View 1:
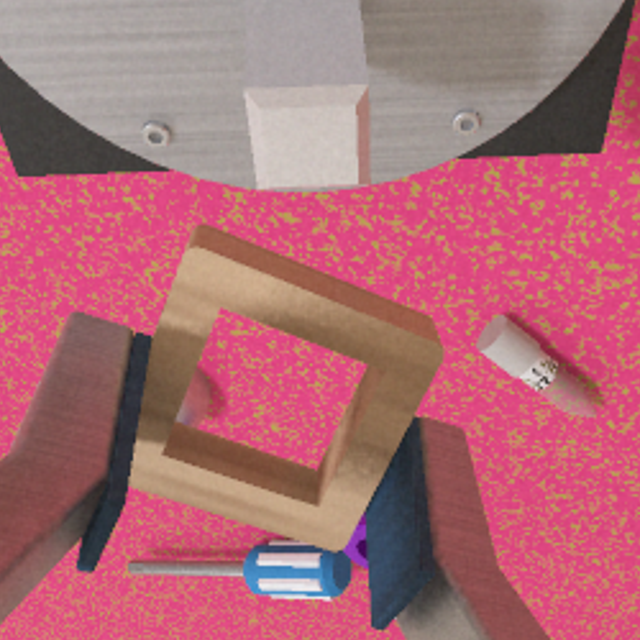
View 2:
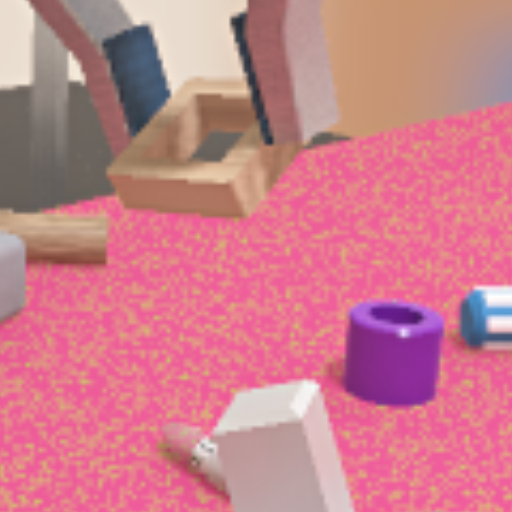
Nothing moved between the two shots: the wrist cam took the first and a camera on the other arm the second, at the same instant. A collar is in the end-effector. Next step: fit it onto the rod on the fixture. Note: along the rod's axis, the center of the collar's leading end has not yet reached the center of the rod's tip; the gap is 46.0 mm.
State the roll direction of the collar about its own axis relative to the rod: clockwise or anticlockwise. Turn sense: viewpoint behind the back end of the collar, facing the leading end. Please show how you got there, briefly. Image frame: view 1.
Across its leading end, its midline runs from (152, 335) to (386, 421)
Matched to the rod, that would run from (147, 389) to (397, 372)
So it's rolled about 27° clockwise
=> Clockwise
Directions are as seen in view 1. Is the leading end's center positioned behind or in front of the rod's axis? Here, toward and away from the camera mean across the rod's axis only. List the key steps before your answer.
View 1: leading end at (274, 380), rod at (311, 147)
View 2: leading end at (224, 164), rod at (263, 399)
Let g be the gap along the axis, d the offset away from view 1's camera, and s the offset to the right in view 1
s ≈ -5.7 mm
In view 1 it looks 26.1 mm out along the axis: 0.59 g + 0.81 d + 0.03 s = 26.1
In view 2 it looks 42.8 mm out along the axis: 0.95 g + 0.29 d + 0.11 s = 42.8
Solving: g = 46.1 mm, d = -1.1 mm
=> In front
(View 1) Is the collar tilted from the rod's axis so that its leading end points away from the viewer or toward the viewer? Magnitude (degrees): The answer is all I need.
Away, 25°
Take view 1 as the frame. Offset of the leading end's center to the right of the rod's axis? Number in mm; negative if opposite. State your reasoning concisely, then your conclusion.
Leading end at (274, 380), rod at (311, 147)
Gap along the axis ≈ 46.0 mm
Pushed straight on, it lands at (272, 142)
Its miss has a component of 38.9 px to the left
Scale that way ≈ 6.8 px/mm
Offset = 38.9 / 6.8 = 5.7 mm
=> -5.7
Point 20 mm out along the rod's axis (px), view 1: (315, 238)
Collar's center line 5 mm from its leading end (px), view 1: (273, 399)
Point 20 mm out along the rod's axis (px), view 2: (235, 300)
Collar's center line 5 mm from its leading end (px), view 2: (214, 142)
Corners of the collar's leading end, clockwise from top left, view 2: (204, 113), (328, 117), (247, 222), (122, 210)
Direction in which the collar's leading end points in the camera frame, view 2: [0.38, 0.76, 0.53]
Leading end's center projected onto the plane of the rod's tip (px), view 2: (290, 396)
